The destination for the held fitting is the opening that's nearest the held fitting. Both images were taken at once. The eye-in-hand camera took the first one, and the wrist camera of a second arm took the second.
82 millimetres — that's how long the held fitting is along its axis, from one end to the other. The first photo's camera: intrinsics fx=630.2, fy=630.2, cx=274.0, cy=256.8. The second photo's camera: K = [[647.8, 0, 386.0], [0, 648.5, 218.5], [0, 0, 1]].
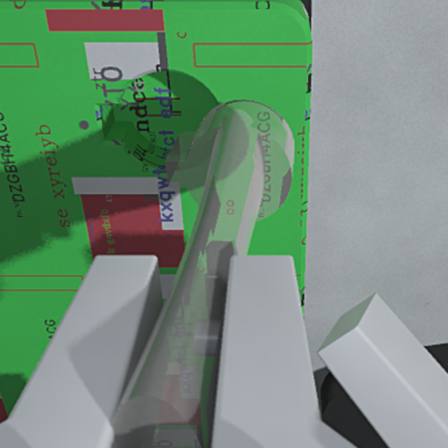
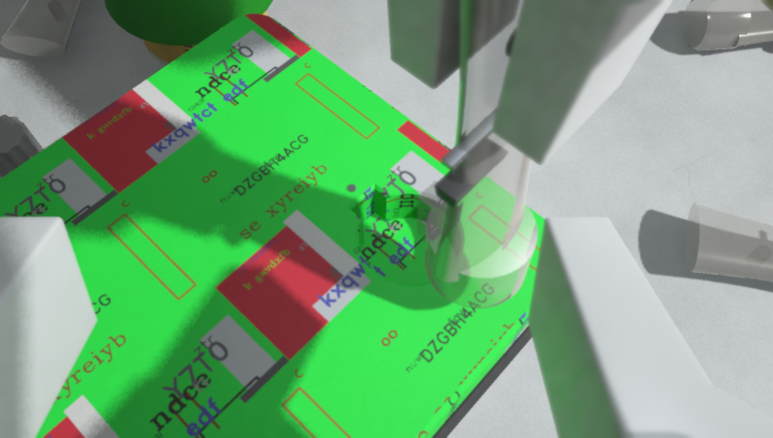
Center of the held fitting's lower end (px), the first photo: (245, 143)
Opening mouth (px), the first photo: (168, 124)
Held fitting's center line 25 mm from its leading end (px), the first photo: (231, 201)
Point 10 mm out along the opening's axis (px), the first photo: (161, 143)
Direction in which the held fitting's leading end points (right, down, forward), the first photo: [0.06, -0.55, 0.83]
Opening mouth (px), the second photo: (410, 236)
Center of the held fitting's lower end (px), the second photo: (474, 267)
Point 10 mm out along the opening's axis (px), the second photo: (412, 214)
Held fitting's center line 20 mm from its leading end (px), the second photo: (484, 214)
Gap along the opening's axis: 9.4 mm
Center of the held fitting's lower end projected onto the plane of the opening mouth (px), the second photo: (468, 285)
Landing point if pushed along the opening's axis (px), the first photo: (247, 125)

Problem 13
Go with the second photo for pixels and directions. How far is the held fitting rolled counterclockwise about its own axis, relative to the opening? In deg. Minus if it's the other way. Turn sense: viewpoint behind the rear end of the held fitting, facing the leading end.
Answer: 0.0

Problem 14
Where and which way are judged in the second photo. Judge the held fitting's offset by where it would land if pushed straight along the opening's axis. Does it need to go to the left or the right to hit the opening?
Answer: left

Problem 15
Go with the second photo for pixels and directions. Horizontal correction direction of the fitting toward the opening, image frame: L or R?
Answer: L

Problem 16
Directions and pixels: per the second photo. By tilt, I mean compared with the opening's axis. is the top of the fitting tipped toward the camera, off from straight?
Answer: no

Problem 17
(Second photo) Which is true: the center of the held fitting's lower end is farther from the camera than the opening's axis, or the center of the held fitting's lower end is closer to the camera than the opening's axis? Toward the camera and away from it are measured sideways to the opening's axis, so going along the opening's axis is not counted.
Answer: Closer

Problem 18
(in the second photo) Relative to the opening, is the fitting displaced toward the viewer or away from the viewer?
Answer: Toward the viewer

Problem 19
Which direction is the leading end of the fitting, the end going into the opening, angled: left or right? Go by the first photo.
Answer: right
